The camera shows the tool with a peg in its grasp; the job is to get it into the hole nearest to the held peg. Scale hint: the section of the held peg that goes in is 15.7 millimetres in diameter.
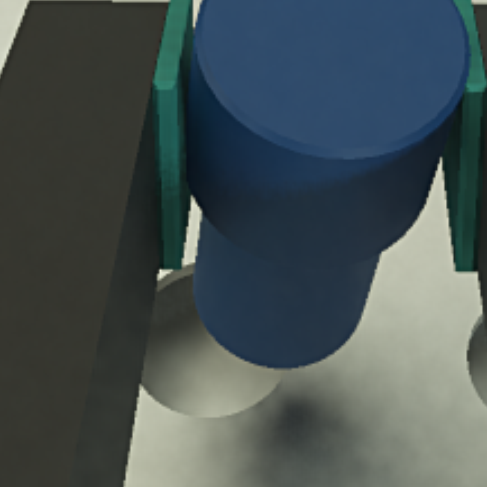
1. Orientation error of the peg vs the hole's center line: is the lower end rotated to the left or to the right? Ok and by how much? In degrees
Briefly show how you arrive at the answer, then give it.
Lower end at (279, 289)
30 mm back along its center line: (319, 103)
If it were straight, that would be at (273, 99)
The difference has a component of 45.7 px to the right
At about 13.12 px/mm, that's 45.7 / 13.12 = 3.5 mm
Its top leans asin(3.5 / 30) = 7° that way, so its lower end points to the left
Answer: Left, 7°

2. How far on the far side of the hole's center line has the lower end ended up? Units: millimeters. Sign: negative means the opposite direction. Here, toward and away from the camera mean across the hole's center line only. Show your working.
Lower end at (279, 289), hole at (211, 336)
Gap along the axis ≈ 11.5 mm
Pushed straight in, it lands at (280, 347)
Its miss has a component of 17.5 px nearer to the camera
Scale that way ≈ 9.78 px/mm
Offset = 17.5 / 9.78 = 1.8 mm
Answer: -1.8

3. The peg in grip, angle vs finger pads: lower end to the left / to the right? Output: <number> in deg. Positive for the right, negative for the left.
-7

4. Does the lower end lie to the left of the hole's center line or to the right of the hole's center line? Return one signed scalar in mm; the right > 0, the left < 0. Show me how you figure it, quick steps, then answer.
Lower end at (279, 289), hole at (211, 336)
Gap along the axis ≈ 11.5 mm
Pushed straight in, it lands at (280, 347)
Its miss has a component of 68.5 px to the right
Scale that way ≈ 10.45 px/mm
Offset = 68.5 / 10.45 = 6.6 mm
Answer: 6.6

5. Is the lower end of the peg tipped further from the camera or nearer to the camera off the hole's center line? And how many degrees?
Further, 1°

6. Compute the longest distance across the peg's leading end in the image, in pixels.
157 px

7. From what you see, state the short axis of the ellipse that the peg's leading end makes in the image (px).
143 px

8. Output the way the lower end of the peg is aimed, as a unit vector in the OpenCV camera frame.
[-0.13, 0.67, 0.73]

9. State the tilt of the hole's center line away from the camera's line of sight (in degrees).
26°

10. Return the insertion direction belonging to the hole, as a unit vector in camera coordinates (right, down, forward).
[-0.01, 0.68, 0.73]
